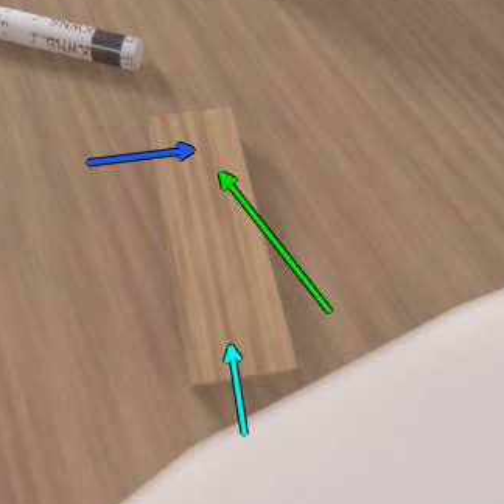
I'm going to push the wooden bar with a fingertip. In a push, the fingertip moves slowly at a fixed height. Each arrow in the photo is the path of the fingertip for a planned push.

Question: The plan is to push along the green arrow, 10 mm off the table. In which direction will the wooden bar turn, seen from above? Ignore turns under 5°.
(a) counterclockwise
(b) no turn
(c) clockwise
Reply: a
